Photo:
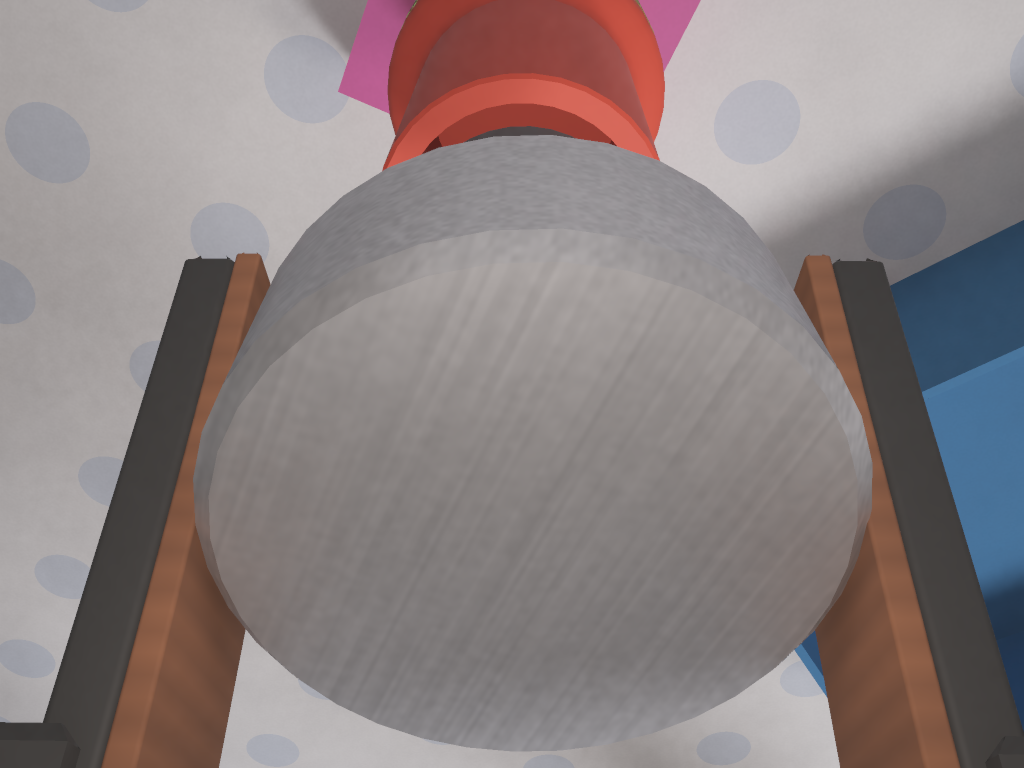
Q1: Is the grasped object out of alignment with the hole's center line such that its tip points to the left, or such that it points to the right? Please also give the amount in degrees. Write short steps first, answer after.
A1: Tip at (522, 237)
30 mm back along its center line: (529, 452)
If it were straight, that would be at (516, 452)
The difference has a component of 12.8 px to the right
At about 17.58 px/mm, that's 12.8 / 17.58 = 0.7 mm
Its rear end leans asin(0.7 / 30) = 1° that way, so its tip points to the left
Answer: 1° left

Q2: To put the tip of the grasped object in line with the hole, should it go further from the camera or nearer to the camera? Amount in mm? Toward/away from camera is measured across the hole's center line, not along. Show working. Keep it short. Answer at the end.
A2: Tip at (522, 237), hole at (522, 224)
Gap along the axis ≈ 15.3 mm
Pushed straight in, it lands at (524, 173)
Its miss has a component of 51.3 px nearer to the camera
Scale that way ≈ 9.5 px/mm
Offset = 51.3 / 9.5 = 5.4 mm
Answer: 5.4 mm further

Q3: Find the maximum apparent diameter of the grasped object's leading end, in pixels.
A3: 223

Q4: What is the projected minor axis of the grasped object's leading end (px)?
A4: 207

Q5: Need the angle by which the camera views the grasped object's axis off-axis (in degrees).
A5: 24
